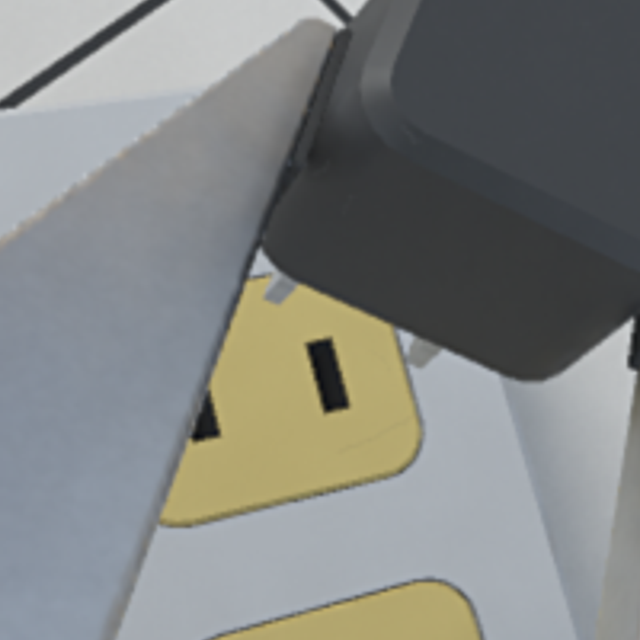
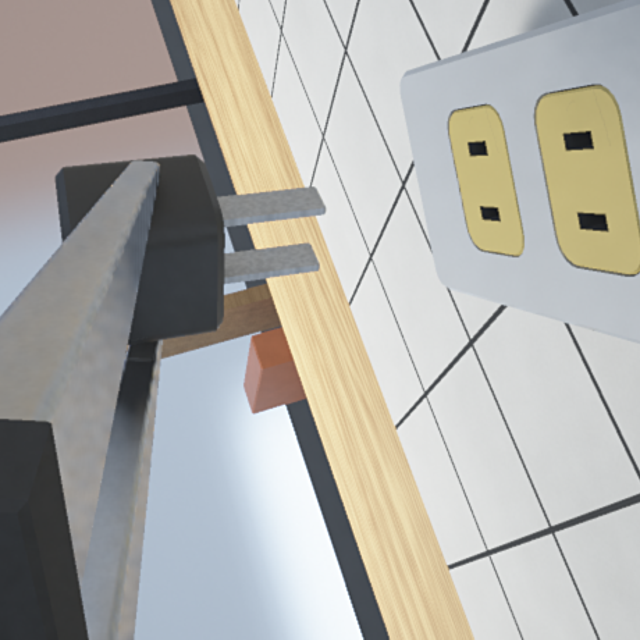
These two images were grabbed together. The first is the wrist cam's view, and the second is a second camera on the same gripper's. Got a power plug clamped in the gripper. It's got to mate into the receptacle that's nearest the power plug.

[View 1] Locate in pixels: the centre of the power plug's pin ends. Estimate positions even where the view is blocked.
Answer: [353, 303]
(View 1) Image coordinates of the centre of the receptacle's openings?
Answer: [264, 388]
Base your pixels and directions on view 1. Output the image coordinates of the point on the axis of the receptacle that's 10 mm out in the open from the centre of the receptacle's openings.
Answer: [286, 356]
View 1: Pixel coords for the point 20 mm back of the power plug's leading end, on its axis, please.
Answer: [447, 209]
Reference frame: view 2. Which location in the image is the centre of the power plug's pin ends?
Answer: [318, 228]
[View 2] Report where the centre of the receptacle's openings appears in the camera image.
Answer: [483, 181]
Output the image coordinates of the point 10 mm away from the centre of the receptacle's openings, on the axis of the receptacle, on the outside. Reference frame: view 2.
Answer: [436, 193]
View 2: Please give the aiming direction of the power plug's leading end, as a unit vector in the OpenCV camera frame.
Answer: [0.95, -0.12, 0.28]
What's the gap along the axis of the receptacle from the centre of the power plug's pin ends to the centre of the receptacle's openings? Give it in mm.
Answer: 35 mm
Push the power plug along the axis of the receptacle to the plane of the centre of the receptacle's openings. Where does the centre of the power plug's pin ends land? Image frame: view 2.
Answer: [493, 185]
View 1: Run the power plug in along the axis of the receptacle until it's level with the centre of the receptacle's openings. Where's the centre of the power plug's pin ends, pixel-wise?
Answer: [266, 426]
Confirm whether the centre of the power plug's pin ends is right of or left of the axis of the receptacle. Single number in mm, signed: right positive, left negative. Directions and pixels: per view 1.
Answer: 1
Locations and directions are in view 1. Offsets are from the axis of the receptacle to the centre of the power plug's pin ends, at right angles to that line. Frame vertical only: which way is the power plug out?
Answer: Toward the bottom
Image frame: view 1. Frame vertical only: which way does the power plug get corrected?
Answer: Toward the top
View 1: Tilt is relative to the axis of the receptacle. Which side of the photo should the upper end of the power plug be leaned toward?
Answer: The left.
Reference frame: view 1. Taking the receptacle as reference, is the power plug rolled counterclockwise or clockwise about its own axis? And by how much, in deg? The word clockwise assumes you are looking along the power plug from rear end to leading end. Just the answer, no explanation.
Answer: 35° clockwise
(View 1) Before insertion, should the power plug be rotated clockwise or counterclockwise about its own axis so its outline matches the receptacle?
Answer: Counterclockwise
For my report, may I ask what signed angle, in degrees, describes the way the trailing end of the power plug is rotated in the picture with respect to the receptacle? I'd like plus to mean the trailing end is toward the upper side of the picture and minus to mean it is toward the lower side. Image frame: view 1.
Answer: +2°
